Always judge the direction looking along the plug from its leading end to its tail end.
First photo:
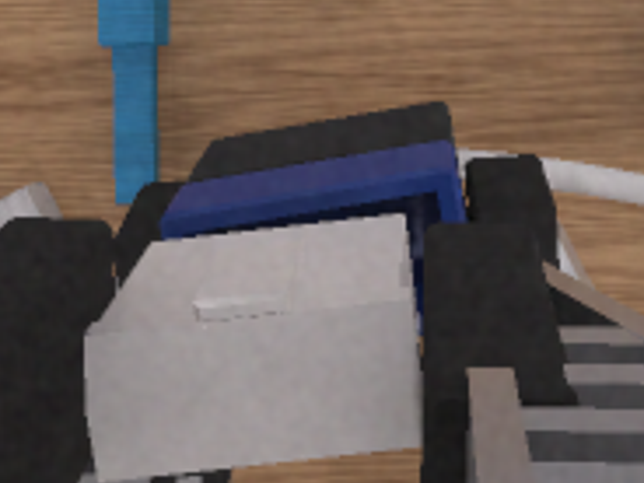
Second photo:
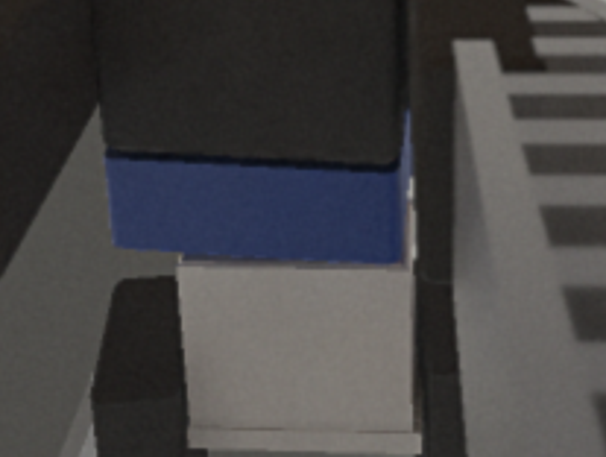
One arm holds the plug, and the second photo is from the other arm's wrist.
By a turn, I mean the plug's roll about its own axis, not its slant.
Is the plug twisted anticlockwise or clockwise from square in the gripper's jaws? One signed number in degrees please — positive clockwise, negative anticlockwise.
8
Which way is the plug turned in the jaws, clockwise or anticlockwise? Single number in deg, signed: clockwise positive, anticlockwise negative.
8
